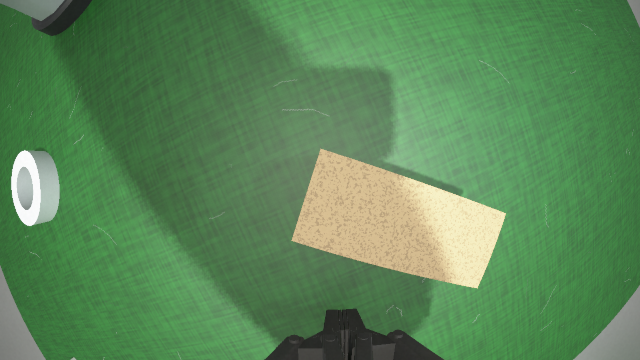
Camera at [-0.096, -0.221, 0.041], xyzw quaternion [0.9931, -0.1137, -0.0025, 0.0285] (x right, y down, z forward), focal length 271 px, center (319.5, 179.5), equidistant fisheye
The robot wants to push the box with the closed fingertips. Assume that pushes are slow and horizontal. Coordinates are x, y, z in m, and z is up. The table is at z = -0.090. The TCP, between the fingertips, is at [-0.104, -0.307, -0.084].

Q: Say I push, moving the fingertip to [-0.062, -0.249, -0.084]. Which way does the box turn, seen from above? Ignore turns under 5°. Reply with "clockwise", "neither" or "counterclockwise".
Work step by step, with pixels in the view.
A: The push goes from [341, 327] to [400, 205].
In the view, it goes mostly up.
The center of mass is at [395, 216]. Projected to the push's height, it's at [386, 210].
The push's line passes right of the center of mass.
Pushing up, right of the center of mass, turns it counterclockwise.
Answer: counterclockwise
